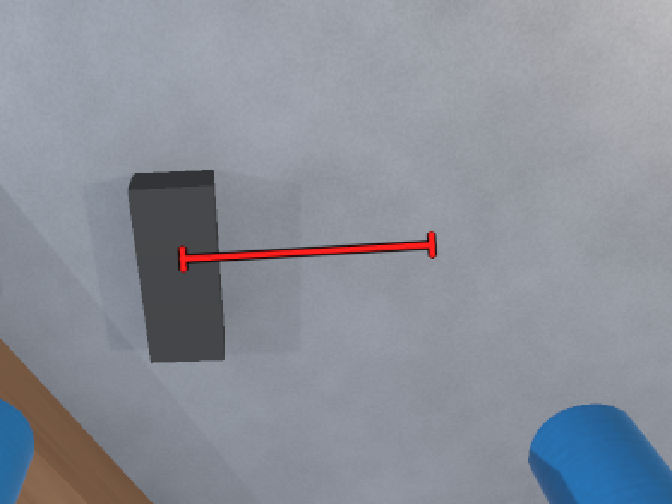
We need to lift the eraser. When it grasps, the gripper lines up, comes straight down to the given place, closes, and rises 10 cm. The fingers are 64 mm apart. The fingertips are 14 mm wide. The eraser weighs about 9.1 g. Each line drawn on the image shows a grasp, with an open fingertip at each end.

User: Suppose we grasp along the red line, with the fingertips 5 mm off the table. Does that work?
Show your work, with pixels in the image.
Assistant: Open fingertips: [182, 258] and [431, 244]
Way in: a finger hits the eraser at [172, 263].
Answer: No
